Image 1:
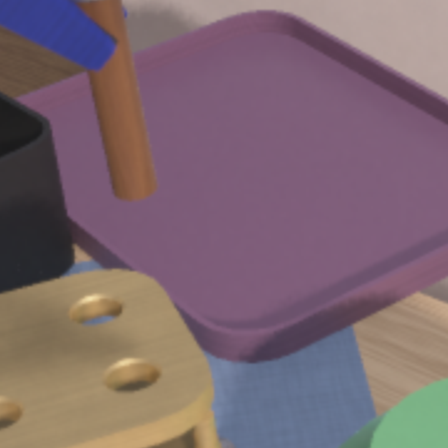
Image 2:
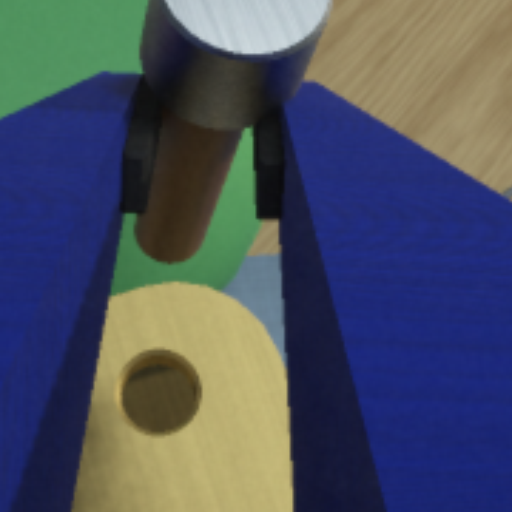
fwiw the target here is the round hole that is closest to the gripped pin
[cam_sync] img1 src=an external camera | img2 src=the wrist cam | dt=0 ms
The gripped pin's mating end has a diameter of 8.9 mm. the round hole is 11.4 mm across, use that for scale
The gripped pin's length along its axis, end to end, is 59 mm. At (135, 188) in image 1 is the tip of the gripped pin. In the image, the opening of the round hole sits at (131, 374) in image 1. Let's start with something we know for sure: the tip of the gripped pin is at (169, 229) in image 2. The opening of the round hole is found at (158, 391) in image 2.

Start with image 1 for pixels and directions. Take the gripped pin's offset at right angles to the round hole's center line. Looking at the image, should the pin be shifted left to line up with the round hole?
Yes

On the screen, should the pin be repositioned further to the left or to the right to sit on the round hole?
It should be repositioned further to the left.

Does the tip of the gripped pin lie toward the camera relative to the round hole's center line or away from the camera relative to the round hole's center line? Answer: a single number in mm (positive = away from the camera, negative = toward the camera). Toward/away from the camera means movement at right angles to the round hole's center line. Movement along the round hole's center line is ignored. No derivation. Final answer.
-1.5

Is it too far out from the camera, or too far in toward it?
Too far in toward the camera, 1.5 mm.

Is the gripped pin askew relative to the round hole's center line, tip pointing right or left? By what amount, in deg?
Right, 1°

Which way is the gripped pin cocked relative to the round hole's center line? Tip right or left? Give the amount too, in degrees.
Right, 1°

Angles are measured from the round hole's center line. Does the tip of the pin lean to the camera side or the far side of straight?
It leans to the far side, by 5°.

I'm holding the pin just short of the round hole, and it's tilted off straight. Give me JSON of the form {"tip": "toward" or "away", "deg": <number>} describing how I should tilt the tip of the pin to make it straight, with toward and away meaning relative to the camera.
{"tip": "toward", "deg": 5}
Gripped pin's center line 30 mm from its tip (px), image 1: (107, 53)
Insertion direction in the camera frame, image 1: [0.10, 0.84, 0.54]
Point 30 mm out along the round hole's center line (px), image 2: (163, 326)
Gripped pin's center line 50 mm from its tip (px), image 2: (230, 27)
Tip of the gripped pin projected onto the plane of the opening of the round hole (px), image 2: (161, 340)
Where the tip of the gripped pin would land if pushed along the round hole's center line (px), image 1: (167, 372)
